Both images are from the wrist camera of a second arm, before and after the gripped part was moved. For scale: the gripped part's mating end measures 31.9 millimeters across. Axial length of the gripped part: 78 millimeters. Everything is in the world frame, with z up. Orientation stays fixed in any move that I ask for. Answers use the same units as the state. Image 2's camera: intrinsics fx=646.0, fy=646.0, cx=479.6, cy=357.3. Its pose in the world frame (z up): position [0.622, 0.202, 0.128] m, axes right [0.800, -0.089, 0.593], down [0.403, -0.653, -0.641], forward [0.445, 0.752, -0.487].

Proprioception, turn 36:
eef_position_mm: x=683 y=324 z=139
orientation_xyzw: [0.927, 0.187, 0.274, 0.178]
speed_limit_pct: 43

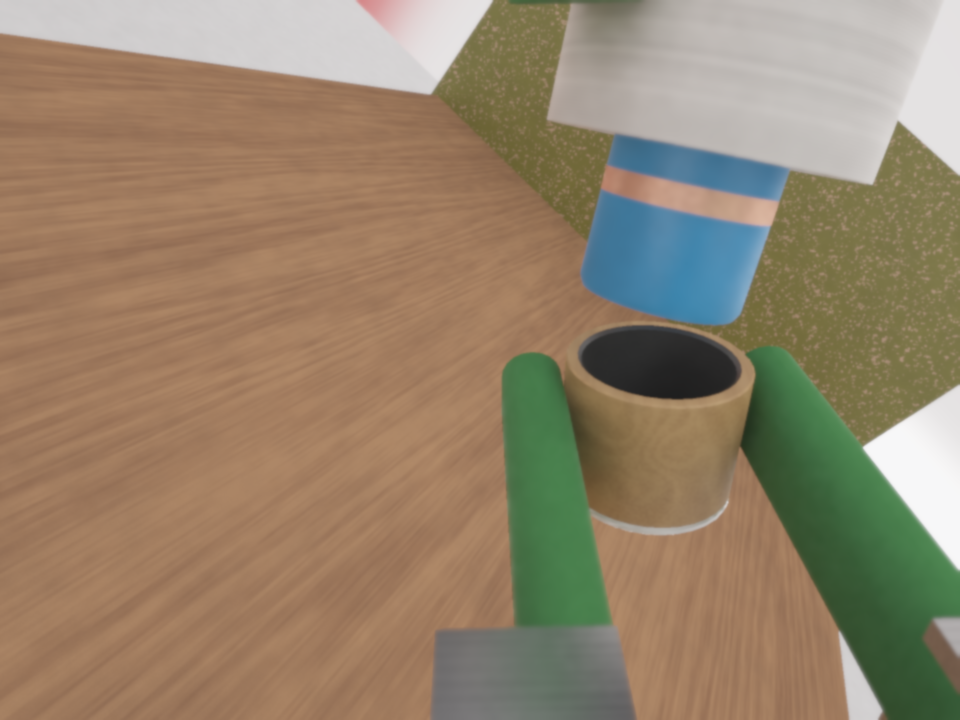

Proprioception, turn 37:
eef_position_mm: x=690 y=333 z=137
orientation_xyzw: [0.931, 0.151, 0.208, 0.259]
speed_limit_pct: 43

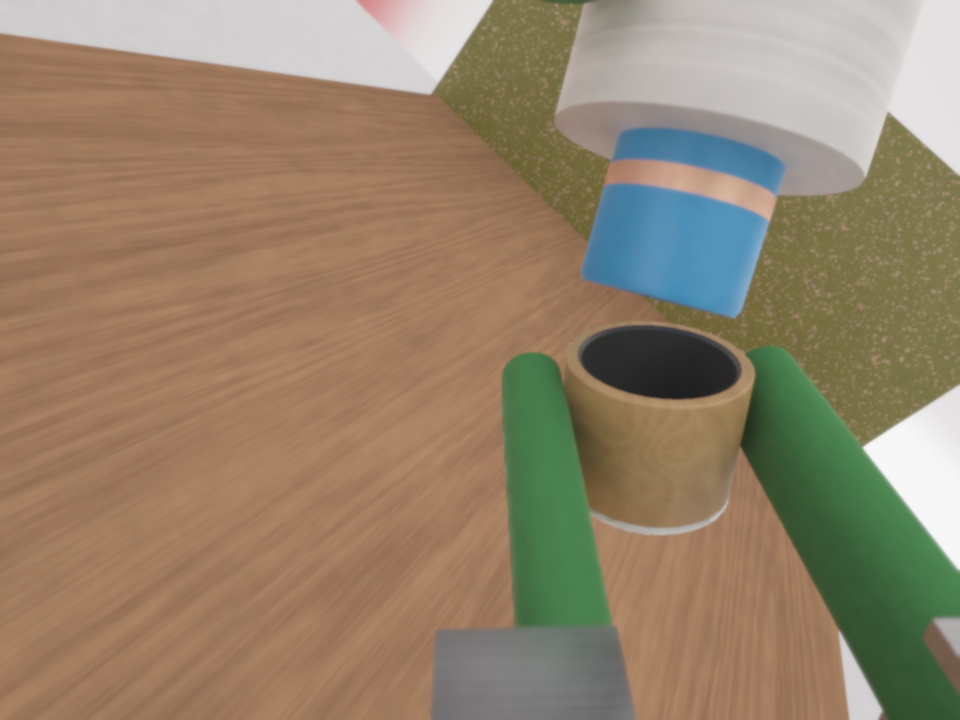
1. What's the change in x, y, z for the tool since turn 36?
x=7 y=9 z=-2
